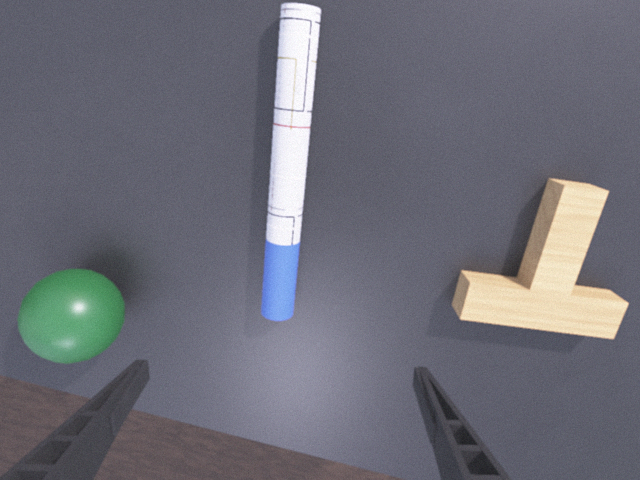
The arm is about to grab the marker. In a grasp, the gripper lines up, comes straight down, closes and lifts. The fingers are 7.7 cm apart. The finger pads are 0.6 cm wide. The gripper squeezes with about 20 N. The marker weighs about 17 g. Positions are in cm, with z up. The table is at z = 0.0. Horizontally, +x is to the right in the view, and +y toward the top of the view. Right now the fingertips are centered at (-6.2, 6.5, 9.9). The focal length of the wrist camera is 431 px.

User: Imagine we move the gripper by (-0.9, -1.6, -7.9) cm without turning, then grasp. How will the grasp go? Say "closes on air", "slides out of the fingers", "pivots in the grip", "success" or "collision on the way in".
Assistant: closes on air

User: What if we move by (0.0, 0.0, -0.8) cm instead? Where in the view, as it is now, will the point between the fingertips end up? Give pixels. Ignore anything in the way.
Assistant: (283, 357)

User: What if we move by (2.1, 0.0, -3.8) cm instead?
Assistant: (347, 309)

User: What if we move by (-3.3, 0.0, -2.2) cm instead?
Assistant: (191, 331)

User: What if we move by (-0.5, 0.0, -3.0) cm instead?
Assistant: (275, 320)

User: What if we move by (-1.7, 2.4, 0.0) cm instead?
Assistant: (216, 296)

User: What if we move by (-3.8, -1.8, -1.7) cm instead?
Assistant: (175, 384)

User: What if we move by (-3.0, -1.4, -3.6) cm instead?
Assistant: (212, 344)
